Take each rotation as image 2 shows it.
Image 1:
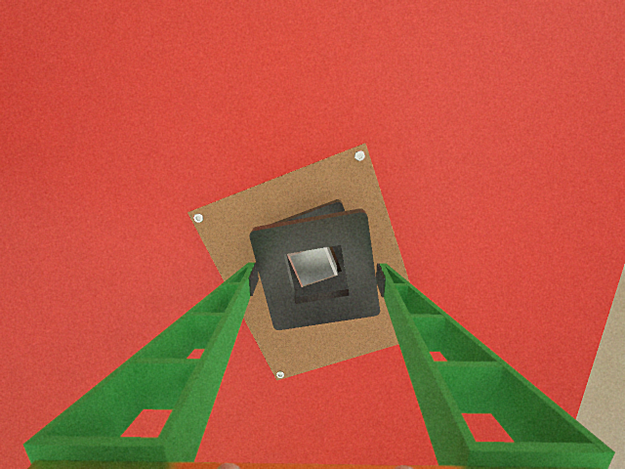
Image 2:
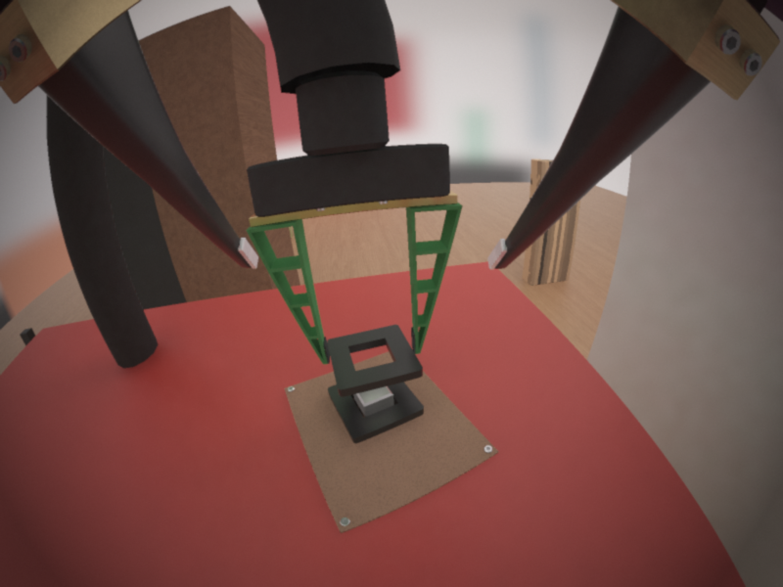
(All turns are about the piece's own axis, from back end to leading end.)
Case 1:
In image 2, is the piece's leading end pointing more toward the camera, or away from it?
away
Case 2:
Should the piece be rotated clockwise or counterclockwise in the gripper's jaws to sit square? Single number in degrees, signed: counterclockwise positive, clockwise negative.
-11
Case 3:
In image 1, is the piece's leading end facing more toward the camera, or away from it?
away
